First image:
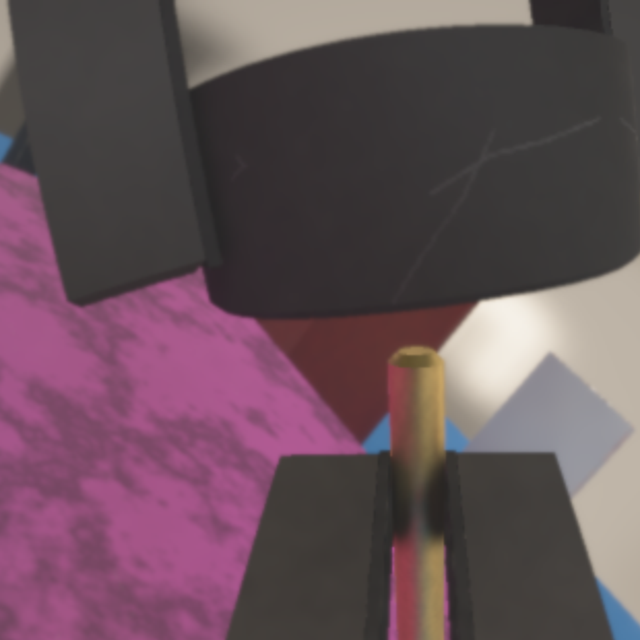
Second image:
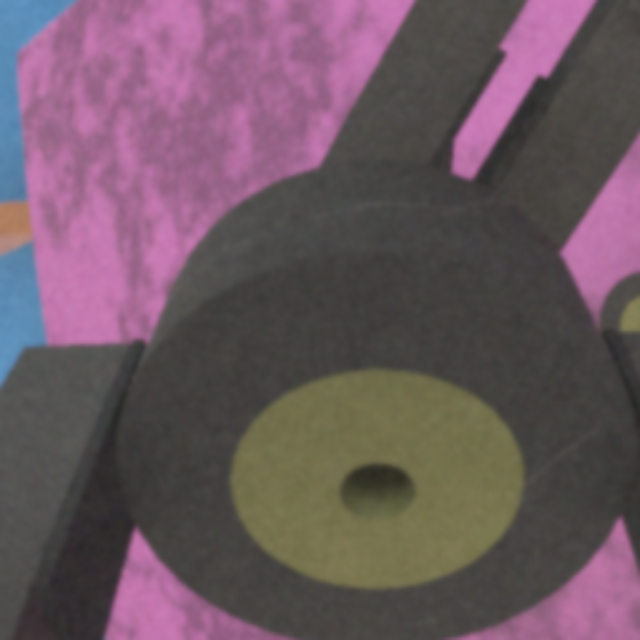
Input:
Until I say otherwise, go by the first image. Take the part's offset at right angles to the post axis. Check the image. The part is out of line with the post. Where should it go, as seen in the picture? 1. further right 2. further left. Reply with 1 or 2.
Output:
2

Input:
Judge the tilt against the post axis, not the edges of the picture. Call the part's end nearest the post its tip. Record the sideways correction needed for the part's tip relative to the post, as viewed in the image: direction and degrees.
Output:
Left, 7°

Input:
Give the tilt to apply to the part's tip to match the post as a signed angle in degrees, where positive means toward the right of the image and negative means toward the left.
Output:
-7°

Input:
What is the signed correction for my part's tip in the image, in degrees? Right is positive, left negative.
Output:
-7°

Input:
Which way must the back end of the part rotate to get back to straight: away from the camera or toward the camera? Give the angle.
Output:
Away from the camera, 4°

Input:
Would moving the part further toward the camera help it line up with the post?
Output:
No

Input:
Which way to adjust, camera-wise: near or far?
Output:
Far.

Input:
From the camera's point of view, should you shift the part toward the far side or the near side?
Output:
The far side
